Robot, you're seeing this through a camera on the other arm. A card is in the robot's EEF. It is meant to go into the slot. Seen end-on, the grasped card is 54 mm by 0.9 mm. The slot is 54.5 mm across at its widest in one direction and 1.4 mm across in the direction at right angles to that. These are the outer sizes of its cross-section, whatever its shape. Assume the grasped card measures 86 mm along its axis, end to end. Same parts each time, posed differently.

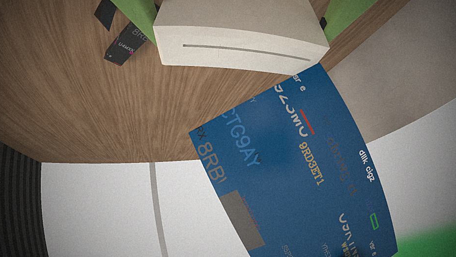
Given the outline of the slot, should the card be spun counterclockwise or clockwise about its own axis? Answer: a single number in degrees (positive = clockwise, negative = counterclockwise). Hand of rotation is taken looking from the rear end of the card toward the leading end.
23.2
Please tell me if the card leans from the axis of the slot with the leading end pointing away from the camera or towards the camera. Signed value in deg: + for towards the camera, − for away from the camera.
10.0
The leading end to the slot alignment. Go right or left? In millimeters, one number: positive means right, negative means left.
0
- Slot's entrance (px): (251, 50)

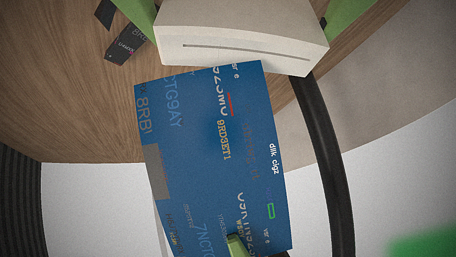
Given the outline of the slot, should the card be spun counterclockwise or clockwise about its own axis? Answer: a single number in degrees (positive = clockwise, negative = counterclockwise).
7.5
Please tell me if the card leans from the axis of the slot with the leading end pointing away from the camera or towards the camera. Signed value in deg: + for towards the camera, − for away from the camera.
17.0
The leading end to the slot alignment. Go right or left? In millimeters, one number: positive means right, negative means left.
22
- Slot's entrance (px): (251, 50)

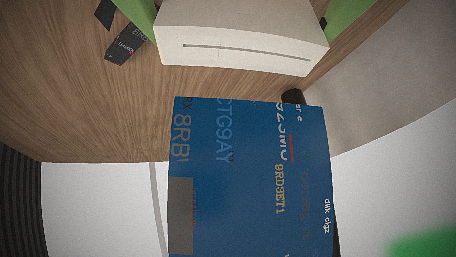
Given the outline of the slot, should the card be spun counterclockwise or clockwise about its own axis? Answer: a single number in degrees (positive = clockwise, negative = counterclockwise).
0.0
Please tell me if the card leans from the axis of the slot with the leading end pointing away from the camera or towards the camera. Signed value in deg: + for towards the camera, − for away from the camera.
0.0
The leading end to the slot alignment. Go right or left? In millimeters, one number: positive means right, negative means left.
0
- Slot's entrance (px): (251, 50)

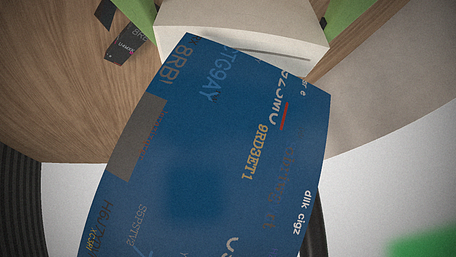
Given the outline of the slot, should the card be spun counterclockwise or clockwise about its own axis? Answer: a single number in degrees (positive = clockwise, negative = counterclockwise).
-2.0
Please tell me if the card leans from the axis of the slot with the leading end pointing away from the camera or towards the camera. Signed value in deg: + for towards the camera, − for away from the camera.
-7.8
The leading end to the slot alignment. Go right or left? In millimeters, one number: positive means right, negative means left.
-3
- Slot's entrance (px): (251, 50)

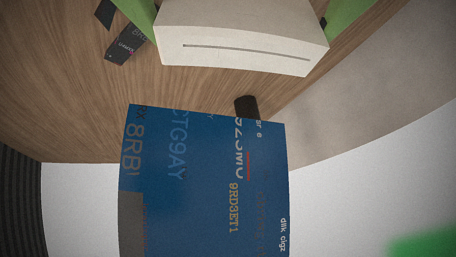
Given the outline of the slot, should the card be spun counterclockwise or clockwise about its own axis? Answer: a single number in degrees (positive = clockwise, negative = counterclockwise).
-11.9
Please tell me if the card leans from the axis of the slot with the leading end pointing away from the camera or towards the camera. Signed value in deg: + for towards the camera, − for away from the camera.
0.0
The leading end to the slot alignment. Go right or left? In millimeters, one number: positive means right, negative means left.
14
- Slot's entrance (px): (251, 50)
